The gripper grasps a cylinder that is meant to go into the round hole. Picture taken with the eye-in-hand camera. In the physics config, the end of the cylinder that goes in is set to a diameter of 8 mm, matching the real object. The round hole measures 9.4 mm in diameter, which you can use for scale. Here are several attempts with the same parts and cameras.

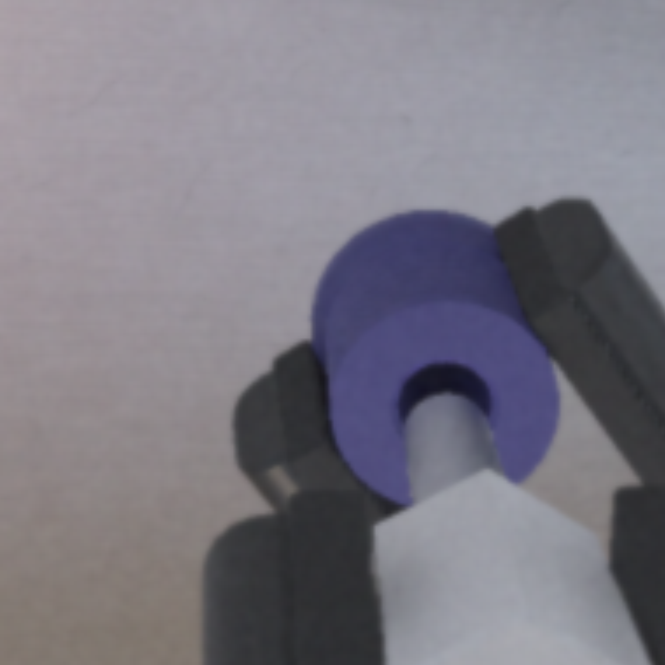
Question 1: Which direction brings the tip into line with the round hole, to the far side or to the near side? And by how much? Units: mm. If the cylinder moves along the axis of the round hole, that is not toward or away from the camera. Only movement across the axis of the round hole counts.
far side, 5.1 mm
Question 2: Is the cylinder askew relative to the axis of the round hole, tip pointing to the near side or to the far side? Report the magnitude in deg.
far side, 11°
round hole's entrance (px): (445, 407)
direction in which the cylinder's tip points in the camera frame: [0.04, -0.10, 0.99]

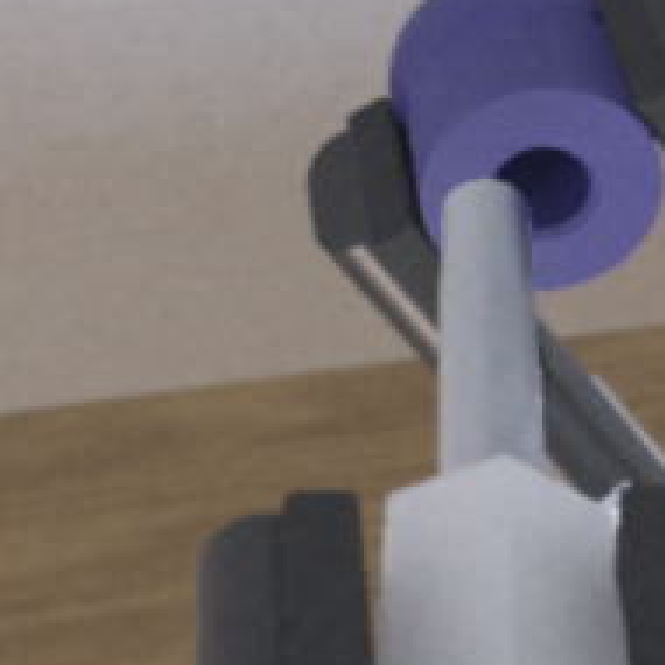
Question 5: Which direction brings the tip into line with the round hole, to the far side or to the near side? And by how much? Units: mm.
far side, 5.8 mm
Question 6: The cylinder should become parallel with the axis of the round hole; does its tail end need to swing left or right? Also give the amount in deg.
right, 5°
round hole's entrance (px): (542, 192)
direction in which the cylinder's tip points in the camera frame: [0.09, -0.52, 0.85]

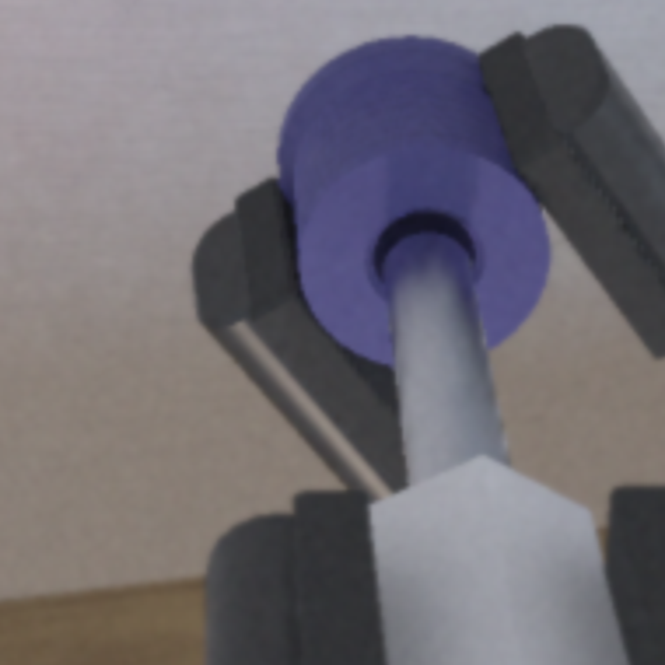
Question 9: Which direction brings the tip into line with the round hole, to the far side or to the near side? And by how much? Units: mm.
far side, 0.1 mm
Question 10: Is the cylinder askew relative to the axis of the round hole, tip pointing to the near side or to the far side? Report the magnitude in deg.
0°
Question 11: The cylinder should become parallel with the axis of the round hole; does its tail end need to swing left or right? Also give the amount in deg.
0°
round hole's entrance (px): (425, 260)
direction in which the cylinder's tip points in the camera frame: [0.00, -0.41, 0.91]

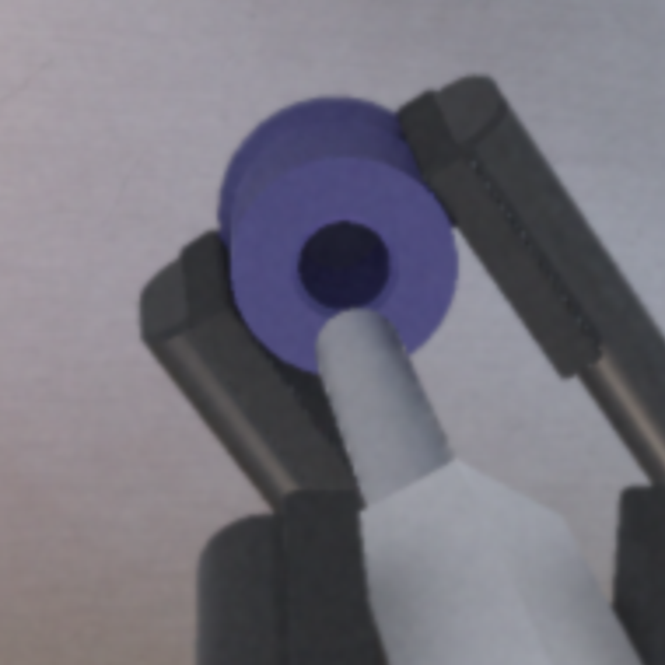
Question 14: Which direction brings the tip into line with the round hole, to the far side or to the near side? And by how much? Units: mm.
near side, 1.4 mm
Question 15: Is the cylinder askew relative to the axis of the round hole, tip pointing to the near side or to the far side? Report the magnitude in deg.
near side, 5°
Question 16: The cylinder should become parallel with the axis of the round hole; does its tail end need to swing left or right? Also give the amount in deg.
left, 5°
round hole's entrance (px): (344, 268)
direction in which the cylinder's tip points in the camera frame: [-0.10, -0.26, 0.96]

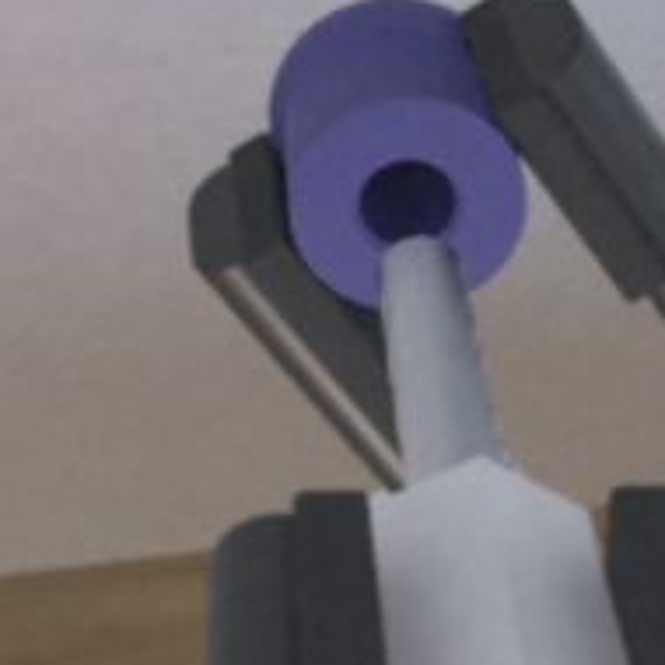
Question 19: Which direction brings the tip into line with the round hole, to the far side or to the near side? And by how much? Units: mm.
0.0 mm
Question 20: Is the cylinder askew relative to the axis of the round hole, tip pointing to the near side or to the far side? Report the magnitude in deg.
0°
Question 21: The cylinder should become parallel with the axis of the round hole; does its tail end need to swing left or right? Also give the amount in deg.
0°
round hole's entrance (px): (408, 207)
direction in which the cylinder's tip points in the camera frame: [0.00, -0.40, 0.91]

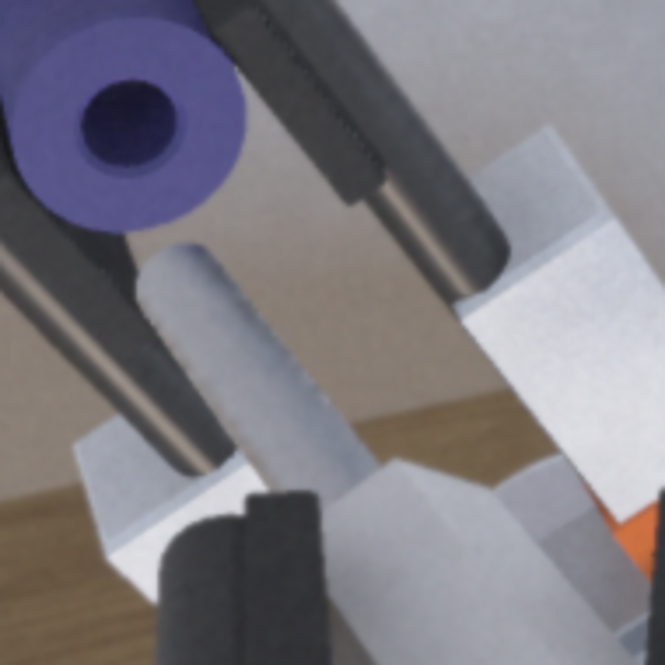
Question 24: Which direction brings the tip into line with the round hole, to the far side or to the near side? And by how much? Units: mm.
near side, 5.3 mm
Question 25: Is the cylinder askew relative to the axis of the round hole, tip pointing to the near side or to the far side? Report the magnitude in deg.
near side, 4°
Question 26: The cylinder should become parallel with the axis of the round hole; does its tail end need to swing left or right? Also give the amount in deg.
left, 11°
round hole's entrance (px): (130, 127)
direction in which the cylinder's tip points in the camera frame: [-0.38, -0.40, 0.84]

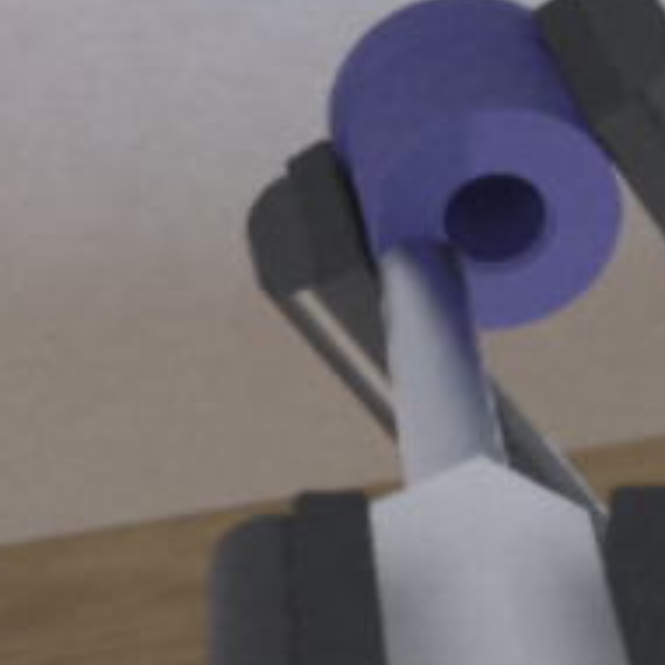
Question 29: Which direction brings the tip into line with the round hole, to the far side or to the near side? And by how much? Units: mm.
near side, 2.4 mm
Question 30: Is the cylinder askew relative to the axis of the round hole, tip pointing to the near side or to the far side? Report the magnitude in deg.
far side, 3°
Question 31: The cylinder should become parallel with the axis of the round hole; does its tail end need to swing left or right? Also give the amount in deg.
right, 3°
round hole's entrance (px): (496, 222)
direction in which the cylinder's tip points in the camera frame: [0.00, -0.40, 0.91]

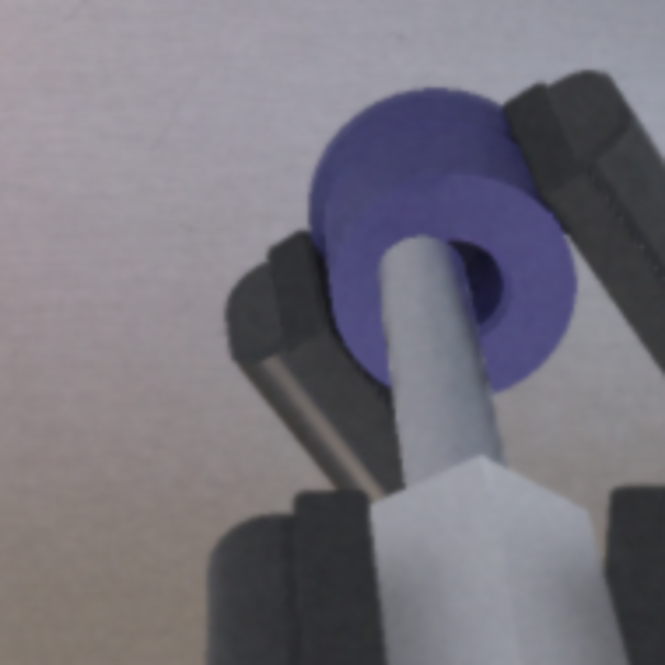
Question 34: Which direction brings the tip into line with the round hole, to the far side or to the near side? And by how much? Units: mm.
far side, 4.7 mm
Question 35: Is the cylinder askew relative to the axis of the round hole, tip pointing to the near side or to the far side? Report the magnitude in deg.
near side, 7°
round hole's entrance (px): (454, 290)
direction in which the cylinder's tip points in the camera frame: [0.00, -0.40, 0.91]
